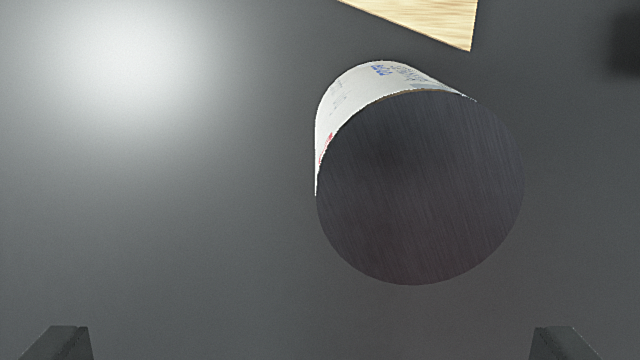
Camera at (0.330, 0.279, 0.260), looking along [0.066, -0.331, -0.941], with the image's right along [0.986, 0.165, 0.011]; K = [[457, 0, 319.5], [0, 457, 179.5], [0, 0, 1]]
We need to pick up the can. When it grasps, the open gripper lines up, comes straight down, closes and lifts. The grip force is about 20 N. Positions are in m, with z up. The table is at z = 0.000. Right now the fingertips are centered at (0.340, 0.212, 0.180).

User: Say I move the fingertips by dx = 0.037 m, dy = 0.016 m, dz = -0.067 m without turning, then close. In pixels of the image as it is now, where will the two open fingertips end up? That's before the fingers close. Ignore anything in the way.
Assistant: (289, 192) and (559, 193)

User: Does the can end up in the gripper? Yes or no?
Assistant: No
